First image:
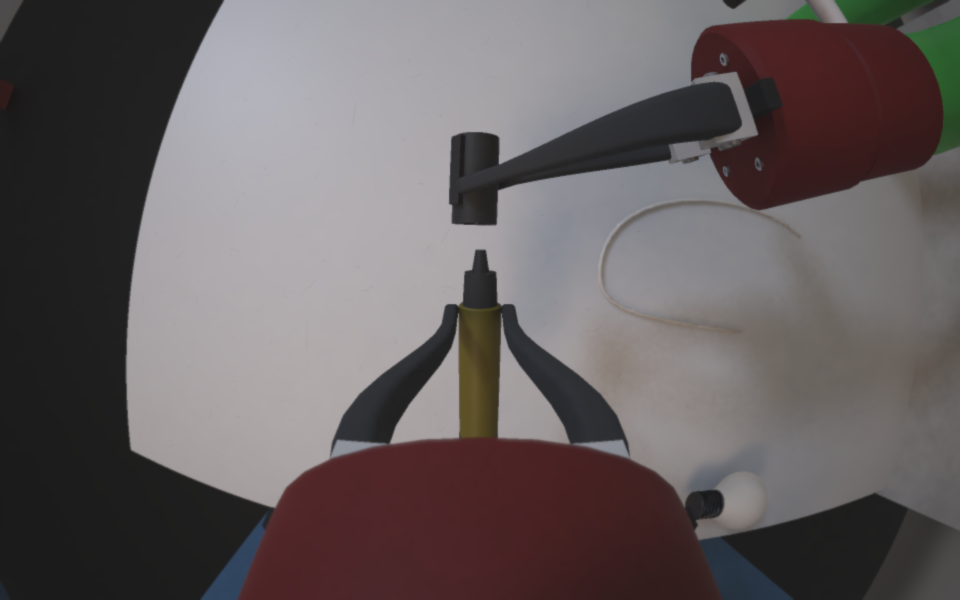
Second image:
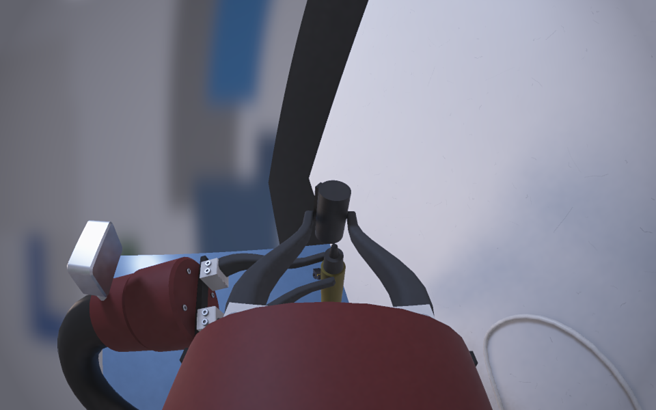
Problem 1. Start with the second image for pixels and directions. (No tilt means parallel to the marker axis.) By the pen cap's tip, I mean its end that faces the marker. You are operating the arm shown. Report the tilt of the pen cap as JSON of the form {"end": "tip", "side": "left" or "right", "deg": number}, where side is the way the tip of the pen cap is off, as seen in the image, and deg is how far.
{"end": "tip", "side": "left", "deg": 4}
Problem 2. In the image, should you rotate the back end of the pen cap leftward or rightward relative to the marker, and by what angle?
Leftward, 4°
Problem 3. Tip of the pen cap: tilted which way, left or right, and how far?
4° to the left
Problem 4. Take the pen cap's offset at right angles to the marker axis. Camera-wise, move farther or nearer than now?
Nearer
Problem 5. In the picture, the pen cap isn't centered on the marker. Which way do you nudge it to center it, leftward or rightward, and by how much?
Rightward, 3.9 mm
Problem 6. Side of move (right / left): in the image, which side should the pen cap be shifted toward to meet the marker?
Right
